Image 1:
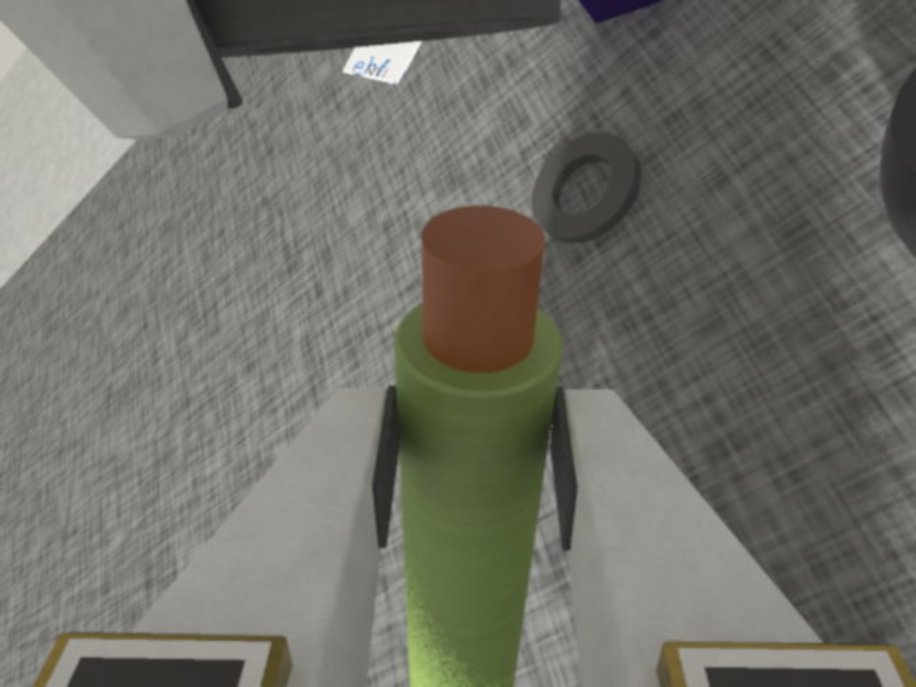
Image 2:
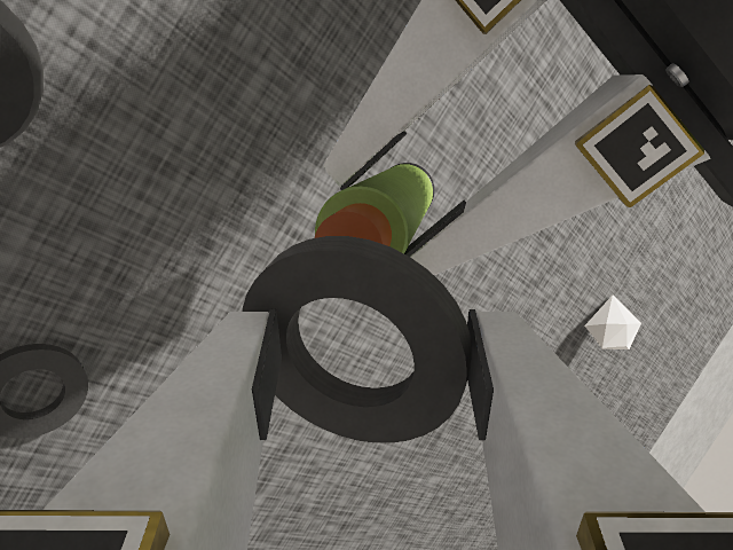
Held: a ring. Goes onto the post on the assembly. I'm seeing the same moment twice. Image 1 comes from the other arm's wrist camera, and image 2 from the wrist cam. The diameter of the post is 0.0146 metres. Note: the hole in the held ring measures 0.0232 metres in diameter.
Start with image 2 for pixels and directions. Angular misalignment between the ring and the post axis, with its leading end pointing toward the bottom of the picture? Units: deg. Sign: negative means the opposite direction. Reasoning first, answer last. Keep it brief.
Leading end at (358, 337)
10 mm back along its center line: (338, 372)
If it were straight, that would be at (347, 357)
The difference has a component of 17.3 px toward the bottom of the picture
At about 5.75 px/mm, that's 17.3 / 5.75 = 3.0 mm
Its rear end leans asin(3.0 / 10) = 17° that way, so its leading end points toward the top of the picture
=> -17

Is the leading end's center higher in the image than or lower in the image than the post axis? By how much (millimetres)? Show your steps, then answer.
Leading end at (358, 337), post at (347, 246)
Gap along the axis ≈ 20.8 mm
Pushed straight on, it lands at (375, 304)
Its miss has a component of 56.8 px toward the bottom of the picture
Scale that way ≈ 4.64 px/mm
Offset = 56.8 / 4.64 = 12.2 mm
=> 12.2 mm lower
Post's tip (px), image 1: (483, 235)
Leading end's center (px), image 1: (366, 41)
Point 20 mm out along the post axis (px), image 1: (491, 65)
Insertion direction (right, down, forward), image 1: [-0.02, 0.77, 0.64]
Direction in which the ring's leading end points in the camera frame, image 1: [0.09, 0.93, 0.35]
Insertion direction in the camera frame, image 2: [0.16, -0.23, 0.96]
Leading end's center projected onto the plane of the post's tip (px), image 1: (376, 216)

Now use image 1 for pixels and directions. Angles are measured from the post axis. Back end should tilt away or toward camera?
toward

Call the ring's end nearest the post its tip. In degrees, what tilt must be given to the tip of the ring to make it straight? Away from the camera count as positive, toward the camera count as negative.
+19°
